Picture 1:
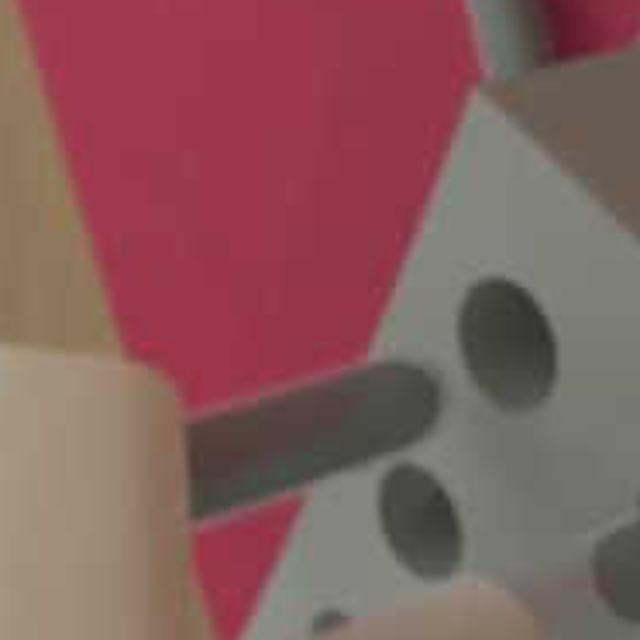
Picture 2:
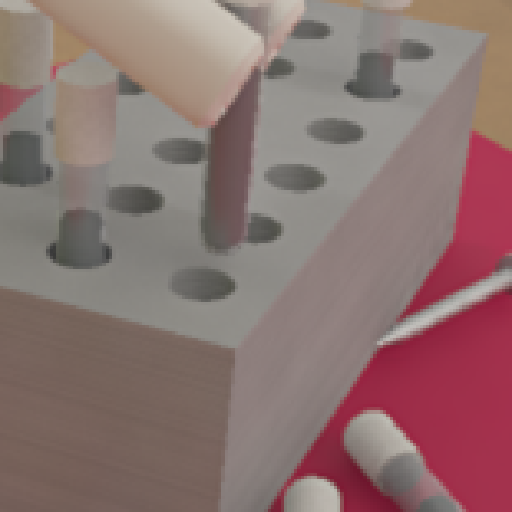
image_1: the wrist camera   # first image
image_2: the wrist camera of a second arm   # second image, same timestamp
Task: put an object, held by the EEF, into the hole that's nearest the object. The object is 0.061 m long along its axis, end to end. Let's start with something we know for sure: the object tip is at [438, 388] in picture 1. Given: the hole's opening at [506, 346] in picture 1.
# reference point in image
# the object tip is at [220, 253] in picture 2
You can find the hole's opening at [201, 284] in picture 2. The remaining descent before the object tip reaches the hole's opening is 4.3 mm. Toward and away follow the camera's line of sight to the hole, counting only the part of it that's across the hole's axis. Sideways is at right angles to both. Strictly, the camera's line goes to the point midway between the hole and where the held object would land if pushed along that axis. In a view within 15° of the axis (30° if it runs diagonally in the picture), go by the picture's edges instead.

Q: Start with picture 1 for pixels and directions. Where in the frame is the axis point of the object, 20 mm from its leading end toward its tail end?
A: [227, 460]
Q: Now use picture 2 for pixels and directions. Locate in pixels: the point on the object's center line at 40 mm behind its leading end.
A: [242, 33]
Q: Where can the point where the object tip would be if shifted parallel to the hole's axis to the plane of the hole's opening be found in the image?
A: [218, 274]
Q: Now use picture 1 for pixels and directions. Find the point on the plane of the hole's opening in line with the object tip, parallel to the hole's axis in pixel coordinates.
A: [479, 374]
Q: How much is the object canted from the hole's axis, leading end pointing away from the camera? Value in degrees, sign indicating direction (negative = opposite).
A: -1
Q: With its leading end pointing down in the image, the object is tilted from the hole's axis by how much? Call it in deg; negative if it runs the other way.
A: -1
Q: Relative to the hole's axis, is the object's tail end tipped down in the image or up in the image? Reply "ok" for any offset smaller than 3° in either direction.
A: ok
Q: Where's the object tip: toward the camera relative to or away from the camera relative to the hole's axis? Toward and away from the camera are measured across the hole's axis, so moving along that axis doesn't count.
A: away
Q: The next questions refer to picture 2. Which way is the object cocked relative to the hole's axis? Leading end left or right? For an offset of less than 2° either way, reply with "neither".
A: neither
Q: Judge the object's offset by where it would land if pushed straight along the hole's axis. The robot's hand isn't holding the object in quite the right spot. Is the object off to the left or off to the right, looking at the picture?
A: It's off to the right.
